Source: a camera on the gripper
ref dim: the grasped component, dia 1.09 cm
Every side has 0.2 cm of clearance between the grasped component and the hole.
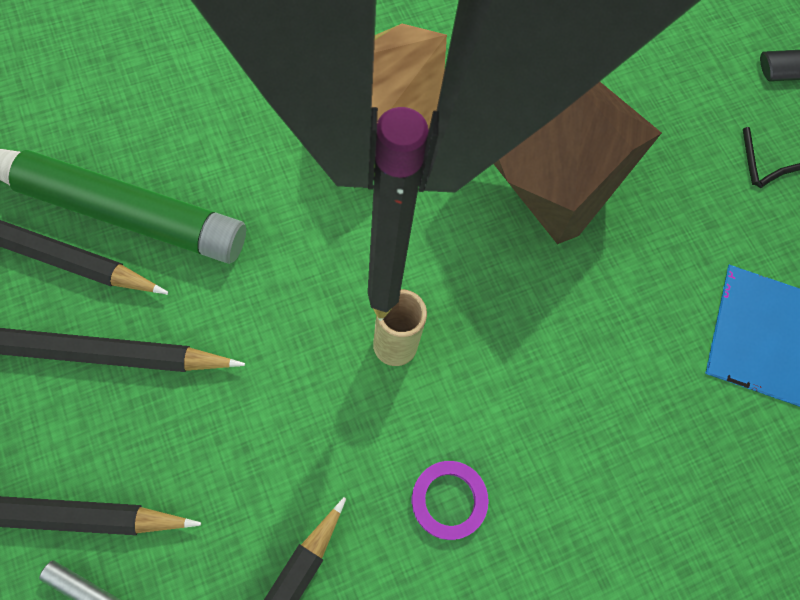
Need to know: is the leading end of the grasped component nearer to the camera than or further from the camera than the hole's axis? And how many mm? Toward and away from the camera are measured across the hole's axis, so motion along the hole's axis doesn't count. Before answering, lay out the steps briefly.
Bottom at (380,319), hole at (401,312)
Gap along the axis ≈ 3.0 mm
Pushed straight in, it lands at (380,322)
Its miss has a component of 12.9 px nearer to the camera
Scale that way ≈ 2.59 px/mm
Offset = 12.9 / 2.59 = 5.0 mm
Final answer: Nearer, 5.0 mm

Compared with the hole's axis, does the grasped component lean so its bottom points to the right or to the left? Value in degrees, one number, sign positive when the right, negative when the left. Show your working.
Bottom at (380,319)
50 mm back along its center line: (386,266)
If it were straight, that would be at (387,266)
The difference has a component of 0.5 px to the left
At about 3.35 px/mm, that's 0.5 / 3.35 = 0.1 mm
Its tail end leans asin(0.1 / 50) = 0° that way
Final answer: 0

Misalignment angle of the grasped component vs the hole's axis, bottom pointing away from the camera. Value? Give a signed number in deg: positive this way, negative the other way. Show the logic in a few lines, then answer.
Bottom at (380,319)
50 mm back along its center line: (386,266)
If it were straight, that would be at (387,266)
The difference has a component of 0.1 px nearer to the camera
At about 3.09 px/mm, that's 0.1 / 3.09 = 0.0 mm
Its tail end leans asin(0.0 / 50) = 0° that way
Final answer: 0

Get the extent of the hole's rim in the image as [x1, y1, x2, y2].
[381, 293, 421, 331]

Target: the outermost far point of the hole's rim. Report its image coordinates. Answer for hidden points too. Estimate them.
(404,293)

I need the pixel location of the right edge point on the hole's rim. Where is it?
(421,315)

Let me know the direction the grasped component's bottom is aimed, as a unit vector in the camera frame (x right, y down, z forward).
[-0.06, 0.34, 0.94]

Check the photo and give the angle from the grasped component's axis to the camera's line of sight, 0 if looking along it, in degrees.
19°

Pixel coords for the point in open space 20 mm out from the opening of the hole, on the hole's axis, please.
(405,293)
